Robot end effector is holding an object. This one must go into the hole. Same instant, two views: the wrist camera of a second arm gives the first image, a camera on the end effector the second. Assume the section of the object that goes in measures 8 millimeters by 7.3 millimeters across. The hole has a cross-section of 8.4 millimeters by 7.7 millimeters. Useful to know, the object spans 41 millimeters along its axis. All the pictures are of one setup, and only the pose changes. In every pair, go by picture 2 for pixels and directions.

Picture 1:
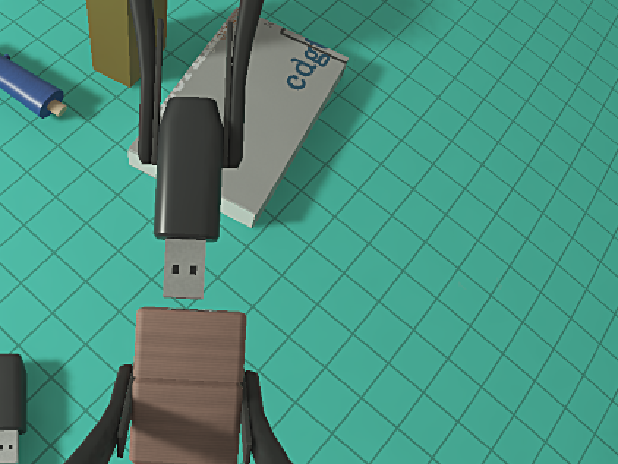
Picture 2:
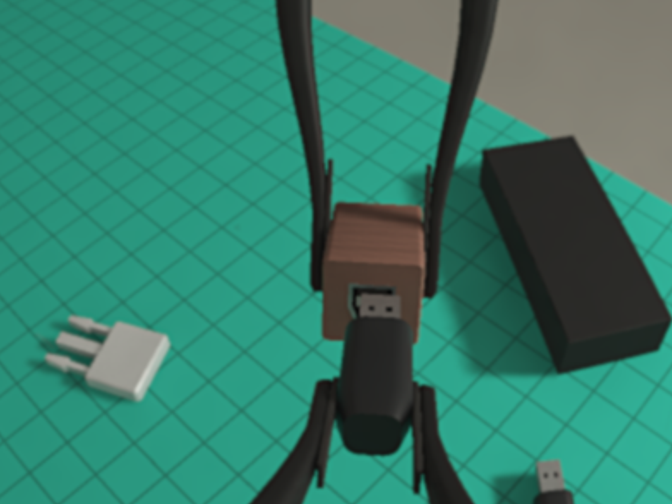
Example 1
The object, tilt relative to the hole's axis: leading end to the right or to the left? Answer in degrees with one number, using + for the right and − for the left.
0

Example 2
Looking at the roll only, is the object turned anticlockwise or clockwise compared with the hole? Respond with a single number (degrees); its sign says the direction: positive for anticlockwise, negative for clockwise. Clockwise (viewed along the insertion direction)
0

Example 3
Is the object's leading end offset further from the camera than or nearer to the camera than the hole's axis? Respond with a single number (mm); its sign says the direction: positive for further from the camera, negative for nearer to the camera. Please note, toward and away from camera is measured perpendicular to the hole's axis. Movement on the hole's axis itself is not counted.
-0.1

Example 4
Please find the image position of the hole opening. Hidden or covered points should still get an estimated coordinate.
(371, 303)

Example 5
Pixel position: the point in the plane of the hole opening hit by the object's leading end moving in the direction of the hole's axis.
(380, 304)

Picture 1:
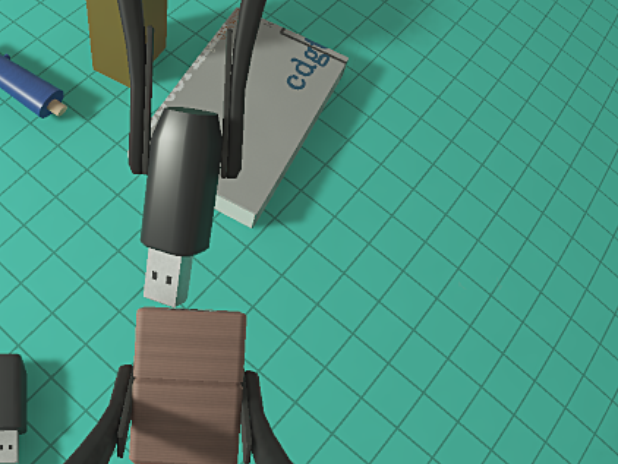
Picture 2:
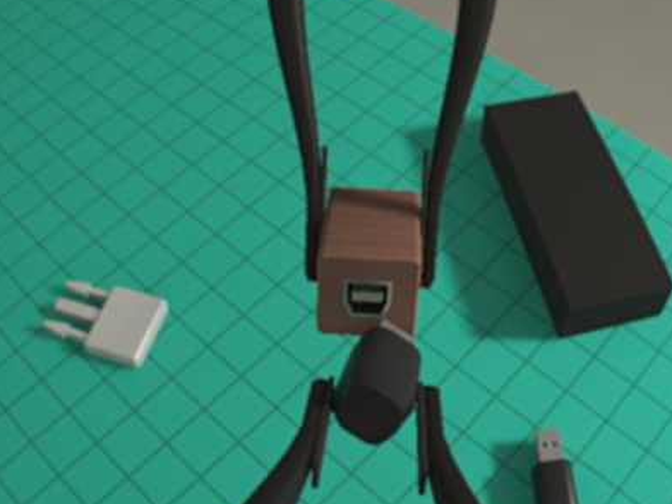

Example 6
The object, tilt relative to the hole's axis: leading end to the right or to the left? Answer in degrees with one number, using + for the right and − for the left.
+5

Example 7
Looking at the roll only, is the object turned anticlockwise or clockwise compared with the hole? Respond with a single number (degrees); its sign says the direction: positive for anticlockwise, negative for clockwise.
-29

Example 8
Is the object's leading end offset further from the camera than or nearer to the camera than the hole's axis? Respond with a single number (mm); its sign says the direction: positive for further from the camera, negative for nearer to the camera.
+9.4

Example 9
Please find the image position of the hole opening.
(367, 299)

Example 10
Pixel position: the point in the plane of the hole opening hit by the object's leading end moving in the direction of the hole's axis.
(390, 336)

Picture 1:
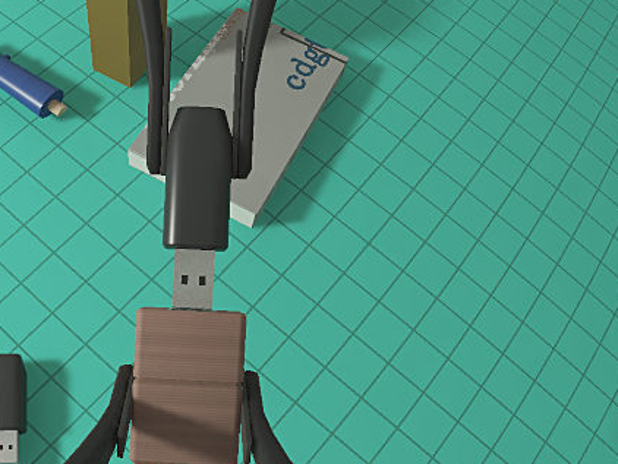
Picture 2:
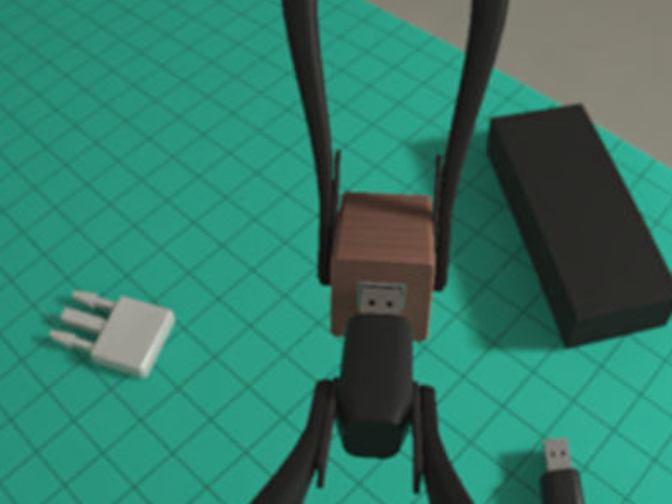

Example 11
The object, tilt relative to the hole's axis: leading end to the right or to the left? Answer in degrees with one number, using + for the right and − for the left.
0

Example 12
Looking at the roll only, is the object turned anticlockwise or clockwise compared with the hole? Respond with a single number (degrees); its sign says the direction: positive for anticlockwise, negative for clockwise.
0

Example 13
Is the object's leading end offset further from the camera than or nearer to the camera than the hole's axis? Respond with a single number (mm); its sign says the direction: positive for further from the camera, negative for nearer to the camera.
0.0

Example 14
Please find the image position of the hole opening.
(380, 301)

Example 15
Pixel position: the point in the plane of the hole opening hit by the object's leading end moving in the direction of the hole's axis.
(380, 301)

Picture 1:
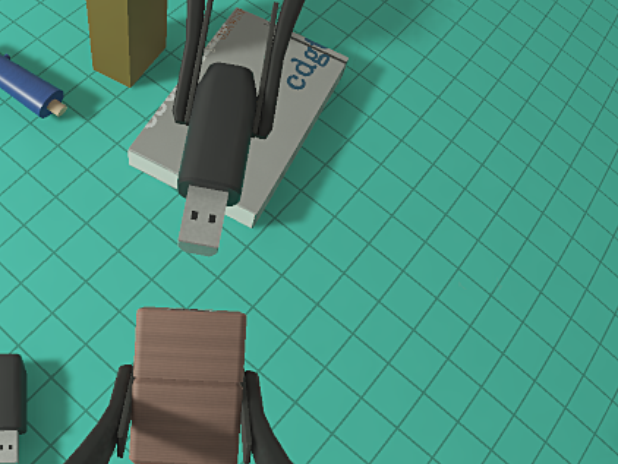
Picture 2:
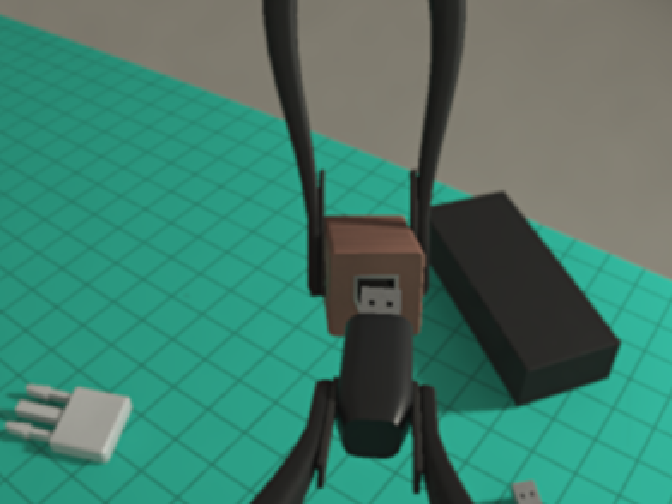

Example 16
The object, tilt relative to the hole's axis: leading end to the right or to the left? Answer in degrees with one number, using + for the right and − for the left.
+12

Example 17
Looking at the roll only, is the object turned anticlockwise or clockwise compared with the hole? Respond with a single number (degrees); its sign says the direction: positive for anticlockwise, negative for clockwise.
0

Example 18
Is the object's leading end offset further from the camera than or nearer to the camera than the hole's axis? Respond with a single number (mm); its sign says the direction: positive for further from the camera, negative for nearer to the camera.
-3.1

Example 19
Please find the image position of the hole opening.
(375, 294)

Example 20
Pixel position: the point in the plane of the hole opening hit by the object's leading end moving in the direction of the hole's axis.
(374, 281)

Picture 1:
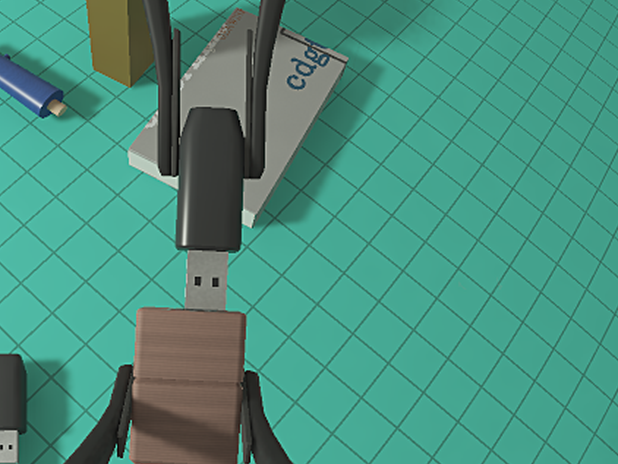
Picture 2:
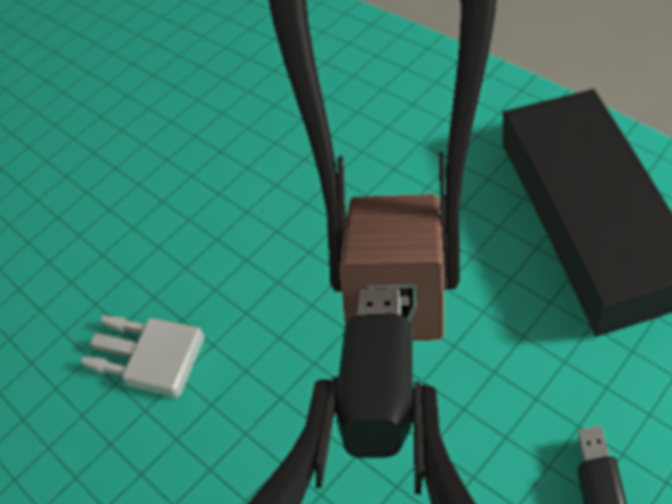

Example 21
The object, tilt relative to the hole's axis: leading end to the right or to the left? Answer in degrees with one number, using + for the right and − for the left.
0

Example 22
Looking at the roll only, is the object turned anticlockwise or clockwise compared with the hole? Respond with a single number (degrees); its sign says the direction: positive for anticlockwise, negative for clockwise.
+2

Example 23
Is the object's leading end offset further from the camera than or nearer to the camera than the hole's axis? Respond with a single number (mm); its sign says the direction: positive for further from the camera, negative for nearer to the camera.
-0.1

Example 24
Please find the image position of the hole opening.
(393, 303)

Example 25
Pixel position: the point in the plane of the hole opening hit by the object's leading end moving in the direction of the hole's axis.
(380, 302)
